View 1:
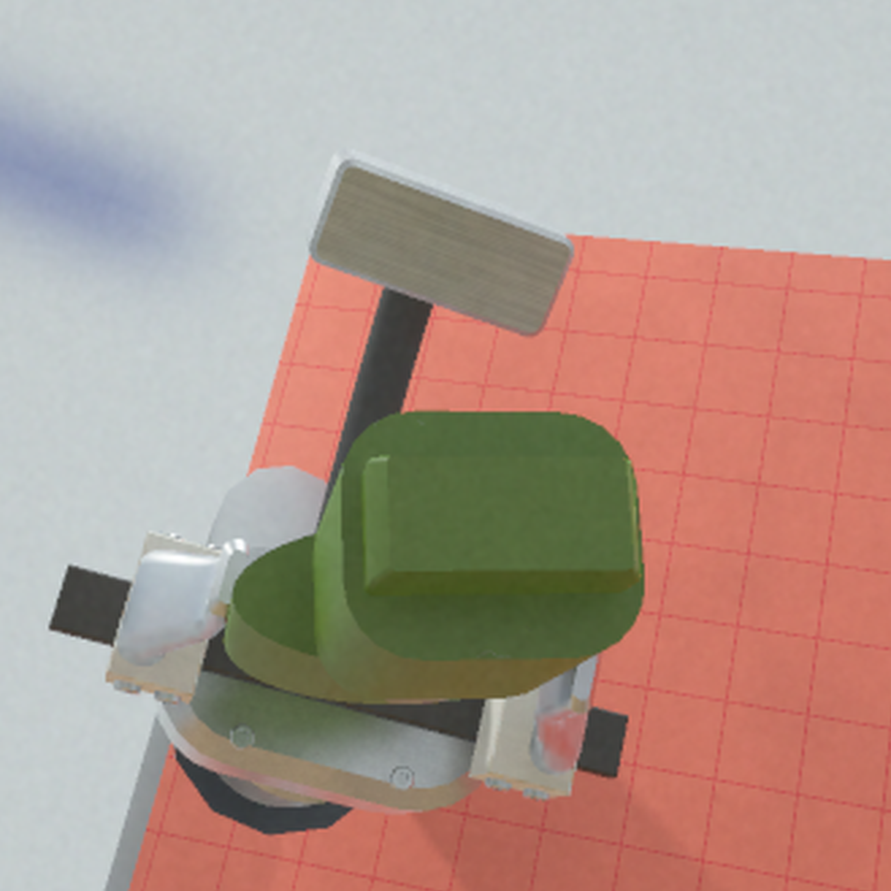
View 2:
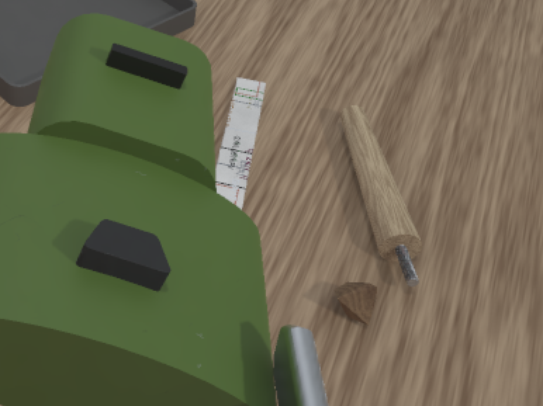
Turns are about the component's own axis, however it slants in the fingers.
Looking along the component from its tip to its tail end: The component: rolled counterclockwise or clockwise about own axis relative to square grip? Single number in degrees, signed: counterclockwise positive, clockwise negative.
15
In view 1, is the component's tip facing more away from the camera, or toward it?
Toward
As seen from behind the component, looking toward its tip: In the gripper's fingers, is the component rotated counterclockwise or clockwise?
Clockwise
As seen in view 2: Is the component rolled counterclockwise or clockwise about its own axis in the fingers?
Clockwise
